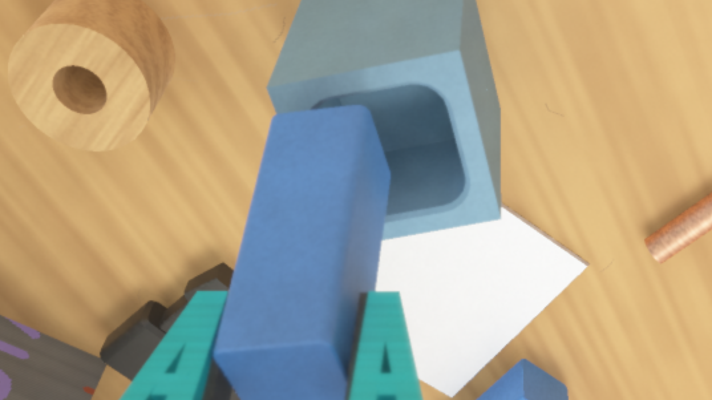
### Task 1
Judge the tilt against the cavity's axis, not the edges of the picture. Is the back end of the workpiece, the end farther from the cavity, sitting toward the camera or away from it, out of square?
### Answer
Away from it
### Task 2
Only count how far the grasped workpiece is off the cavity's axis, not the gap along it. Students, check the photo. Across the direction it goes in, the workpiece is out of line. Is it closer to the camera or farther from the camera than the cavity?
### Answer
Closer
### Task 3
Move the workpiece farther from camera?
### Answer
Yes
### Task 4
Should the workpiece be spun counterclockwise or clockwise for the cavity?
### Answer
Counterclockwise
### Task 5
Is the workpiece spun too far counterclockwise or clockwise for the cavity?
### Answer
Clockwise
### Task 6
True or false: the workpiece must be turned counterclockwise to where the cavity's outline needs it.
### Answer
True
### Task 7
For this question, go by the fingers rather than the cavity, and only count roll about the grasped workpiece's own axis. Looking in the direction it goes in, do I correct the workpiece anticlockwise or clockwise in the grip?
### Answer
clockwise
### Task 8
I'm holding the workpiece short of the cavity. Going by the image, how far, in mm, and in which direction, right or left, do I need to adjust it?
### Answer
8.2 mm, right
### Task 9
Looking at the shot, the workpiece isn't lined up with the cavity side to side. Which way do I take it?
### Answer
Right
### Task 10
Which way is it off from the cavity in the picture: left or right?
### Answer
Left
